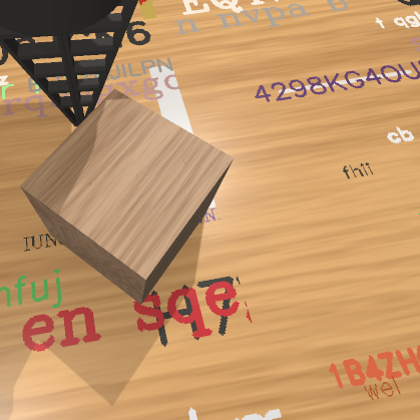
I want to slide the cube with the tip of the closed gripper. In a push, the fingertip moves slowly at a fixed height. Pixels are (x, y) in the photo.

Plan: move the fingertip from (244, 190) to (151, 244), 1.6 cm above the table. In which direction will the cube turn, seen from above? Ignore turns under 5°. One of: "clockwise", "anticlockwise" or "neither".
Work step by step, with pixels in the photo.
In the photo, it goes mostly left.
The center of mass is at (128, 202). Projected to the push's height, it's at (128, 214).
The push's line passes below the center of mass.
Pushing left, below the center of mass, turns it clockwise.
Answer: clockwise
